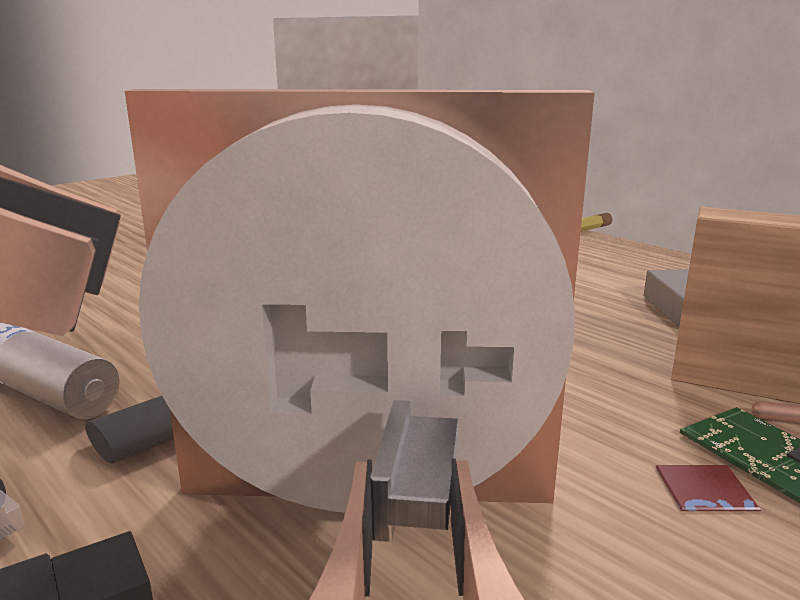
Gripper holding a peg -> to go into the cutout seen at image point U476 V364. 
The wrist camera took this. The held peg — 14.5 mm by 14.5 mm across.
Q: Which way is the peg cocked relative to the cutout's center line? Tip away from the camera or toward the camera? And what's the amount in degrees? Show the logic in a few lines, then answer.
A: If it were straight, the peg would be seen about 32° from end-on
It's seen about 31° from end-on
Its tail end leans 32 - 31 = 1° toward the camera, so its tip points away from the camera
Answer: 1° away
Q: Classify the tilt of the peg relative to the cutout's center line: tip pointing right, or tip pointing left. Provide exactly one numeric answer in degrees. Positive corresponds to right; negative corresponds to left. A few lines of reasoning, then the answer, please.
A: Tip at (425, 429)
30 mm back along its center line: (409, 510)
If it were straight, that would be at (425, 515)
The difference has a component of 15.1 px left
At about 5.31 px/mm, that's 15.1 / 5.31 = 2.8 mm
Its tail end leans asin(2.8 / 30) = 5° that way, so its tip points right
Answer: +5
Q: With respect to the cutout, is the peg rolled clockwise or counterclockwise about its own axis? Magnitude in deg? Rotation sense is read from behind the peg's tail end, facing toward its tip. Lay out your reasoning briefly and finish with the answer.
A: Across its tip, its midline runs from (396, 427) to (455, 430)
Matched to the cutout, that would run from (396, 426) to (455, 431)
So it's rolled about 1° counterclockwise
Answer: 1° counterclockwise
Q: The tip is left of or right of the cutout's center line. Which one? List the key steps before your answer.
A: Tip at (425, 429), cutout at (476, 364)
Gap along the axis ≈ 5.8 mm
Pushed straight in, it lands at (425, 415)
Its miss has a component of 53.8 px left
Scale that way ≈ 4.31 px/mm
Offset = 53.8 / 4.31 = 12.5 mm
Answer: Left
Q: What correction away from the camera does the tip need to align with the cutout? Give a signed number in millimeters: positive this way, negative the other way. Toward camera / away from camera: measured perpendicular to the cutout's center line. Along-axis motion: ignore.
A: -12.8
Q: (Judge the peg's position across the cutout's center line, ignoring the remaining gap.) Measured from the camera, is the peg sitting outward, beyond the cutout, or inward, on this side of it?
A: Outward
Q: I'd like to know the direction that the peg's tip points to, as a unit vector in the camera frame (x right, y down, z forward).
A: [0.14, -0.34, 0.93]
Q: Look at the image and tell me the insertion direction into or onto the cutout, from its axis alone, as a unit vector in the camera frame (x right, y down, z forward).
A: [0.04, -0.37, 0.93]
